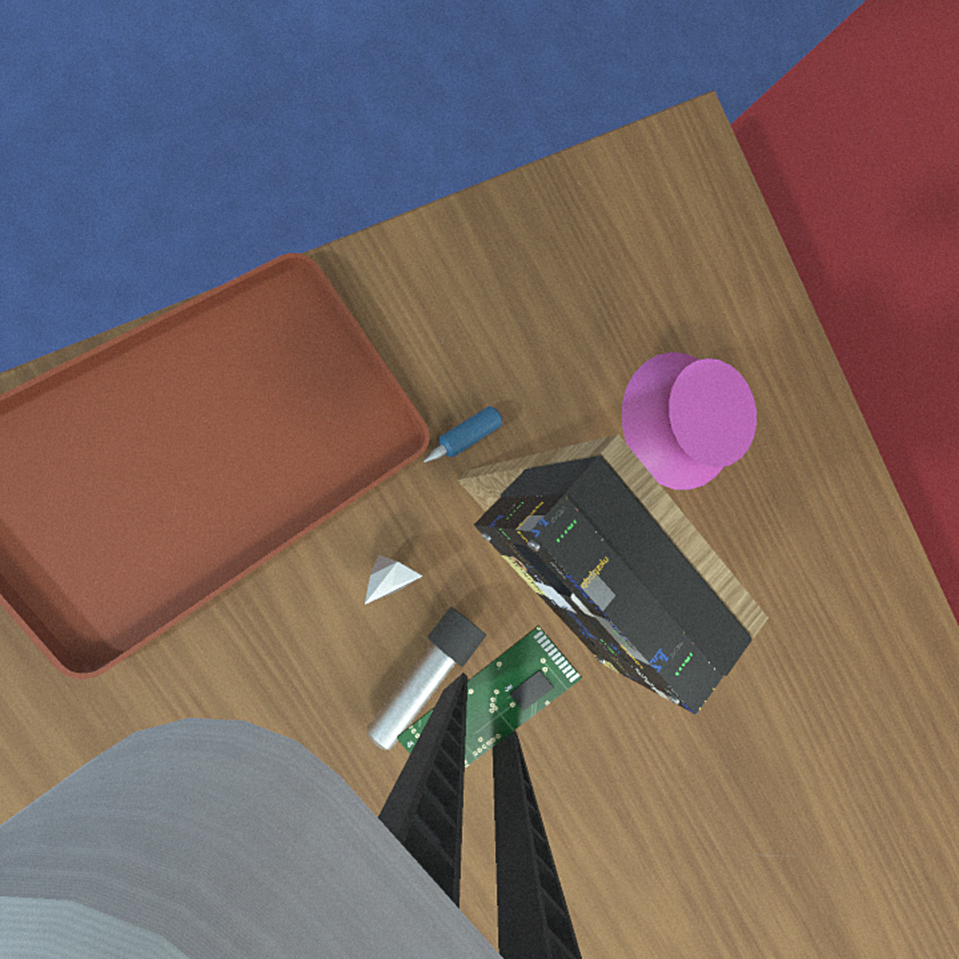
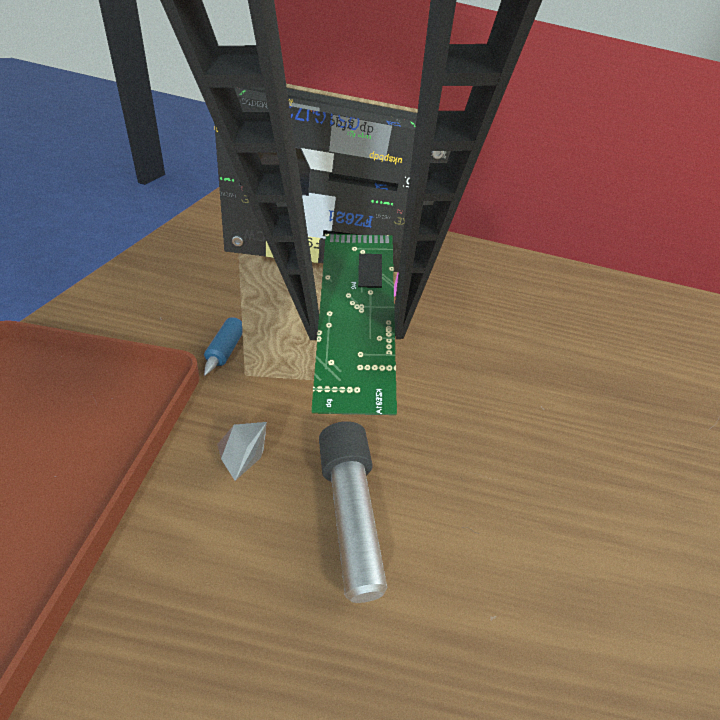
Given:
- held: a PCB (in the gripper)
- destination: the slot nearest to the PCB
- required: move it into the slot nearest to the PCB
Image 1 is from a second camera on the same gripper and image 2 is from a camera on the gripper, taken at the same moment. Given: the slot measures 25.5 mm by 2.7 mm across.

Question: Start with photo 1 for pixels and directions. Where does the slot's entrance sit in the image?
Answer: (573,622)
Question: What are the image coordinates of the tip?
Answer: (560,651)
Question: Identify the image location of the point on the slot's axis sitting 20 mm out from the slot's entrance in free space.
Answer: (538,664)
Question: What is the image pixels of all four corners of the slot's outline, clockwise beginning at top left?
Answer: (550,598), (553,600), (596,646), (592,644)
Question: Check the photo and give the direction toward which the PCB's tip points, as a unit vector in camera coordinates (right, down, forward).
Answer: [0.77, -0.64, -0.09]
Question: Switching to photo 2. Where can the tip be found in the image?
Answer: (359,236)
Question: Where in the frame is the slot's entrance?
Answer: (354,237)
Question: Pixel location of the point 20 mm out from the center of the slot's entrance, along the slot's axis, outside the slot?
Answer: (358,261)
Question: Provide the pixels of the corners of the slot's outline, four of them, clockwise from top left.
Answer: (323,229), (386,238), (385,244), (322,236)
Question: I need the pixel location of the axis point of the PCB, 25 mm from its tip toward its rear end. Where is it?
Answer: (357,291)
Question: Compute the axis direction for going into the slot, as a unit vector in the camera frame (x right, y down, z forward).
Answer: [-0.07, -0.68, 0.73]
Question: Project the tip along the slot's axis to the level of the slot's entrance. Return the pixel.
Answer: (357,222)
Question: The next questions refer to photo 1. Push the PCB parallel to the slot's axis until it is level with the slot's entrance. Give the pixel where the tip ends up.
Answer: (581,626)
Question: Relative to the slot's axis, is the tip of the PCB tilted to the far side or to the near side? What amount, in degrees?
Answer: 18° to the near side
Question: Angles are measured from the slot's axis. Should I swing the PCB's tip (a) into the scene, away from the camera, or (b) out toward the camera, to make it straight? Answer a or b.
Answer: a
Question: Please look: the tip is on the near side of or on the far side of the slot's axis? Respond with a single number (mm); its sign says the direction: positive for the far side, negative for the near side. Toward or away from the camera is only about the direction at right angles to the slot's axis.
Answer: -5.1
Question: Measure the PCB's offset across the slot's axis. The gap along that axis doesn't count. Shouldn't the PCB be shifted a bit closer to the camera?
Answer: No
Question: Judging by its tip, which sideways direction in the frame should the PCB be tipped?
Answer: Left
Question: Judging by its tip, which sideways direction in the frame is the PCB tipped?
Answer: Right
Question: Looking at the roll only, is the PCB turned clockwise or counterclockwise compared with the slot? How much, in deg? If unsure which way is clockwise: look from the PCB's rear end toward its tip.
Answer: 10° counterclockwise
